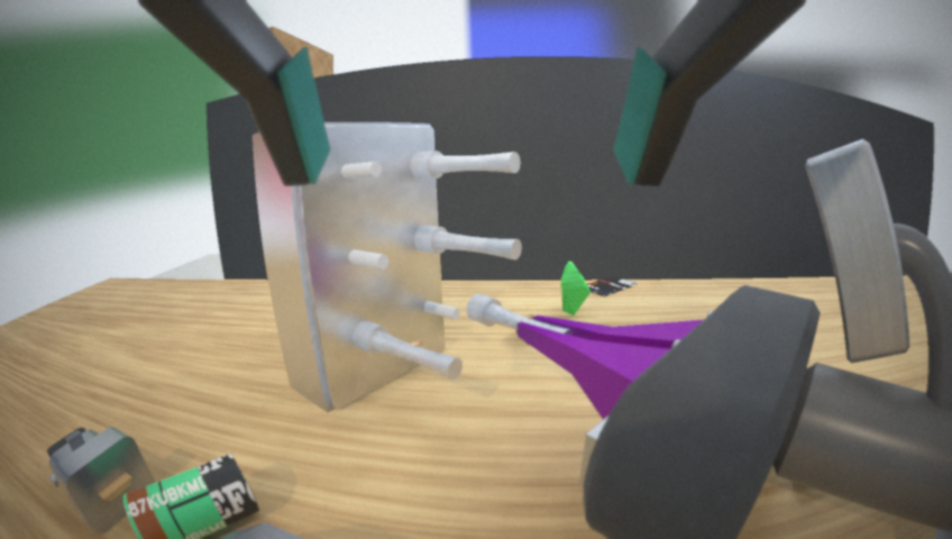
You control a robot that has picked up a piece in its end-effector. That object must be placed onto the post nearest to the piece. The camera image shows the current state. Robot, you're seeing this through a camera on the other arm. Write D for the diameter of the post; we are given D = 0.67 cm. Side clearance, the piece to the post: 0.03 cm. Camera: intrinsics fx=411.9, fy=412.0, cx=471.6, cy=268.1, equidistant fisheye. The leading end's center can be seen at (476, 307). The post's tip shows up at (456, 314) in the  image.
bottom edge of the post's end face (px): (454, 319)
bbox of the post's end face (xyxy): [452, 308, 459, 319]
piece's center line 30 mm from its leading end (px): (514, 321)
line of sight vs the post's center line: 53°
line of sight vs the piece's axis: 44°
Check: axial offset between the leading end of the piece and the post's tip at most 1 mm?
no
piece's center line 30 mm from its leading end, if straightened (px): (523, 317)
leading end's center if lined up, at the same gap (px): (475, 318)
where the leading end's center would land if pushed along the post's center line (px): (457, 302)
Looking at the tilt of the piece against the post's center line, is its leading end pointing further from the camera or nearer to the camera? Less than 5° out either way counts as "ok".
further
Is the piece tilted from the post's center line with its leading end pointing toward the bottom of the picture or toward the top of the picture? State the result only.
up
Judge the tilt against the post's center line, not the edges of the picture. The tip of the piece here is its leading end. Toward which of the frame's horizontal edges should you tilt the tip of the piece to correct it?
Toward the bottom edge
